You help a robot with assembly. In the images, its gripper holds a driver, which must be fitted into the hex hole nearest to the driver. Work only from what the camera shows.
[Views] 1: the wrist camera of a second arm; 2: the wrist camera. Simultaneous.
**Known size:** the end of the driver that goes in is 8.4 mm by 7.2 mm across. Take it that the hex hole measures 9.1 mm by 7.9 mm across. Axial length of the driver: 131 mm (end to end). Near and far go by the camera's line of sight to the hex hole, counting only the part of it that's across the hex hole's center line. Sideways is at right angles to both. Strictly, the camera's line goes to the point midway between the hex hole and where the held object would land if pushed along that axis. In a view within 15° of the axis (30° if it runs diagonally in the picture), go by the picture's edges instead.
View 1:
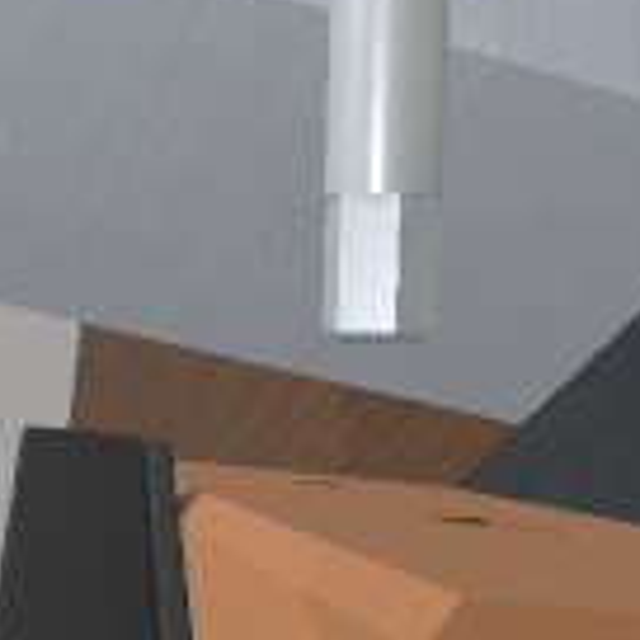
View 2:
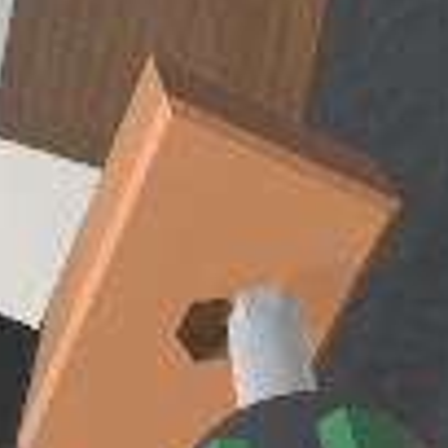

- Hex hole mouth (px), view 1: [356, 487]
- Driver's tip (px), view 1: [377, 339]
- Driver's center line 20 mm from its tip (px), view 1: [388, 55]
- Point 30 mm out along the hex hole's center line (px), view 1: [408, 42]
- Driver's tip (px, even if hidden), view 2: [262, 317]
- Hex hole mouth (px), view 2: [211, 330]
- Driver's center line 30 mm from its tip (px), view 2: [280, 411]
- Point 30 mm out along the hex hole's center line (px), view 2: [241, 430]
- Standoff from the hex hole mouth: 10.6 mm
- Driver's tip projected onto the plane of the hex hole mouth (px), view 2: [250, 286]
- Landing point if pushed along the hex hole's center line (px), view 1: [360, 484]
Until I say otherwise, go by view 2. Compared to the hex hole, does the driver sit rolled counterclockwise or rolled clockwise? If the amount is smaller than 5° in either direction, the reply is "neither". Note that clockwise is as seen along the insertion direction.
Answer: neither
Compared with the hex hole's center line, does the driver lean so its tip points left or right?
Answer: Right
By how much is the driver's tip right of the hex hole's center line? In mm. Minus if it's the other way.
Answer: 6.3
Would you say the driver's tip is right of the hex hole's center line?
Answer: Yes
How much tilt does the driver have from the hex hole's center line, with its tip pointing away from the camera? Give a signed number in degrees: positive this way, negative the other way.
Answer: 4
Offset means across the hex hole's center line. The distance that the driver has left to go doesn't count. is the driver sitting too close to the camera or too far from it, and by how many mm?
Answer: too close to the camera, 3.4 mm
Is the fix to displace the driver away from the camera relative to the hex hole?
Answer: Yes
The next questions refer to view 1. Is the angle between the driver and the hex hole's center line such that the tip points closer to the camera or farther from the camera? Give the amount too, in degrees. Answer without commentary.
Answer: Farther, 1°
